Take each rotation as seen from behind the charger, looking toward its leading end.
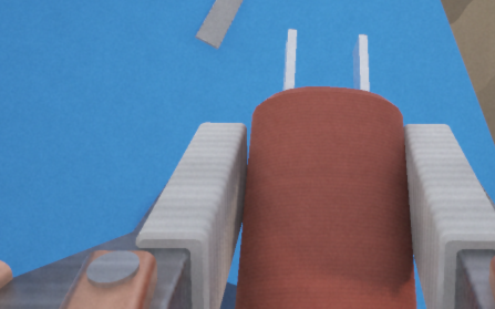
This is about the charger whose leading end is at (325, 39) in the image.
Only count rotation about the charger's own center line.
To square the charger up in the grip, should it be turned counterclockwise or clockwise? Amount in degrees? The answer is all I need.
counterclockwise, 7.6°
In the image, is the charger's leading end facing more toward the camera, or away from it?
away
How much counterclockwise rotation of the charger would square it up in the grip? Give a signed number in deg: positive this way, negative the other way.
7.6
